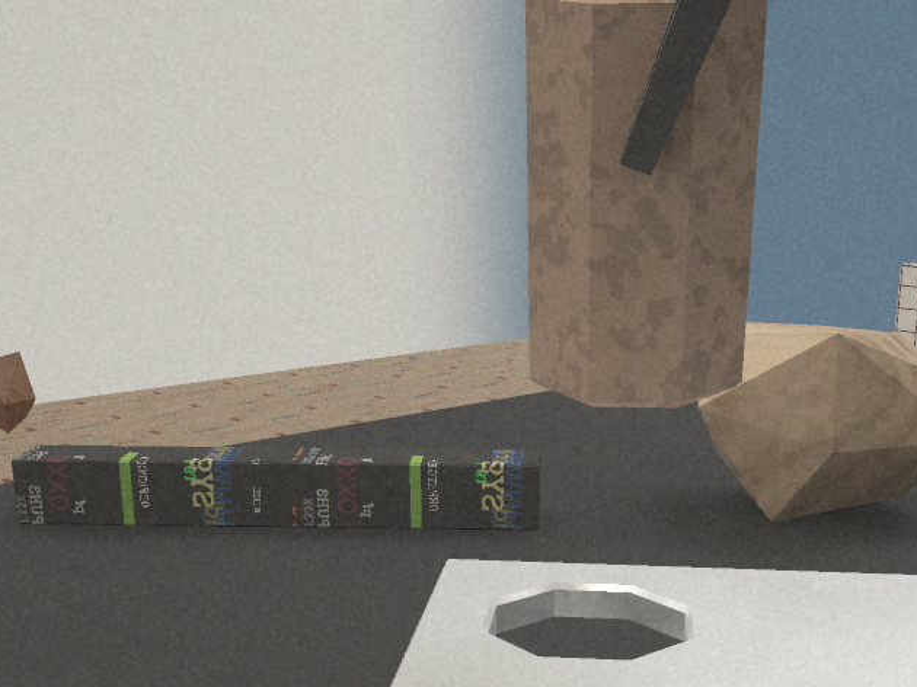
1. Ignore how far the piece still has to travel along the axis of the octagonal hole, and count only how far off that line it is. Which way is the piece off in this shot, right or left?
It's off to the right.
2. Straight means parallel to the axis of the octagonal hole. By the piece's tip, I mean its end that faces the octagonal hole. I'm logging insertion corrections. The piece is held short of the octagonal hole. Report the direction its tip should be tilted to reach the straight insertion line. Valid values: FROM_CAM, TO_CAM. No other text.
TO_CAM
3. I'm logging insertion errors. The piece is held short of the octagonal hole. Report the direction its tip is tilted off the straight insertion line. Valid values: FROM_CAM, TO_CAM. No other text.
FROM_CAM
